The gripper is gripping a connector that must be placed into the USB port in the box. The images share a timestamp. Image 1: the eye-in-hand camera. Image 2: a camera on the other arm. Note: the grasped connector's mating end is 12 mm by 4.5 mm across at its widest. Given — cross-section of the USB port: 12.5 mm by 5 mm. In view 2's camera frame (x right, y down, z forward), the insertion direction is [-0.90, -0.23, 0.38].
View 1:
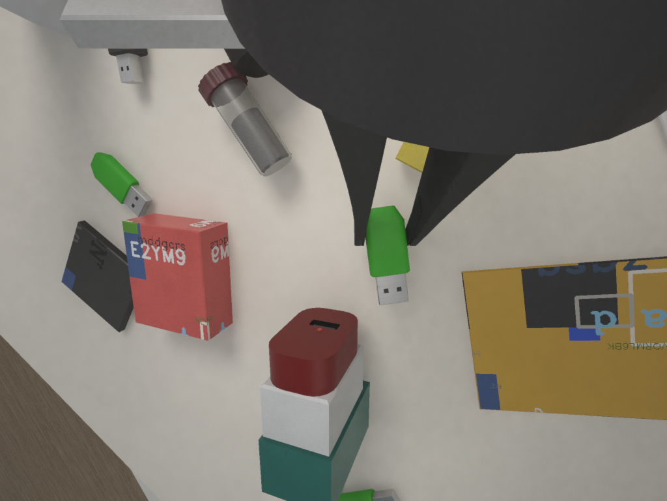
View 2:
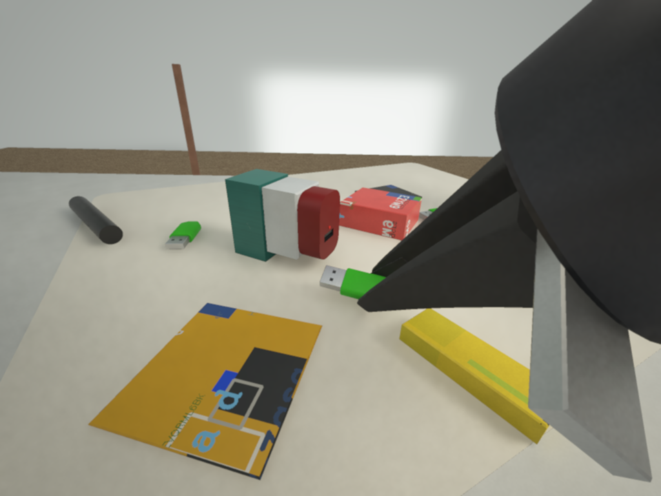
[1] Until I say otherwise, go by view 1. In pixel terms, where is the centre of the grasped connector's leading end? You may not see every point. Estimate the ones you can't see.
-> [393, 302]

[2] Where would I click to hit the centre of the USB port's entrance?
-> [324, 324]

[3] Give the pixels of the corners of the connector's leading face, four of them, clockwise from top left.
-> [378, 302], [407, 298], [408, 301], [379, 305]

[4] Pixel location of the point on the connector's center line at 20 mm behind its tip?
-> [387, 254]

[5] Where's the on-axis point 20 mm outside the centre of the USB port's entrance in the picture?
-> [324, 279]

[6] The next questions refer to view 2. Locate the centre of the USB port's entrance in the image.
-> [329, 235]

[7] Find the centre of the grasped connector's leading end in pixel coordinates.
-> [322, 275]

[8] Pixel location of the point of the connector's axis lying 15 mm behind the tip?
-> [349, 282]

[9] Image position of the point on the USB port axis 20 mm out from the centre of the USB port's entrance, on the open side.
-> [359, 242]

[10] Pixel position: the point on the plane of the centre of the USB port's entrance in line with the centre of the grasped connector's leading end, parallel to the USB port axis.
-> [307, 271]

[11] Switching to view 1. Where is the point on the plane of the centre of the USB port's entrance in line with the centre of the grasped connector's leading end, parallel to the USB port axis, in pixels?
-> [392, 323]

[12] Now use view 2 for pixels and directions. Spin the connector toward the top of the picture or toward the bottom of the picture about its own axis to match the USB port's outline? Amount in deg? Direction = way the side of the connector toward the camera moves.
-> 21.0° up

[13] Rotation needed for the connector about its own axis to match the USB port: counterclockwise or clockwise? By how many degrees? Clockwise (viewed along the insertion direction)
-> 21.0° clockwise

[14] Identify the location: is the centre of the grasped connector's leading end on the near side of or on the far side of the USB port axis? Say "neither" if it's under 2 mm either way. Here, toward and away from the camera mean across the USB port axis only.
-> near side

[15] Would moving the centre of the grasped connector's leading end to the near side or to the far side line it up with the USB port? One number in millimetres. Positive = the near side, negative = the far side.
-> -16.0

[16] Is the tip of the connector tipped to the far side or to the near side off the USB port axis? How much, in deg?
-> 11.7° to the near side

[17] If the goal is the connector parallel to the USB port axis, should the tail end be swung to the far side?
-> no

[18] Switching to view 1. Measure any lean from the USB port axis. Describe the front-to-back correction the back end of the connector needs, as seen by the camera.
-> Leaning toward the camera
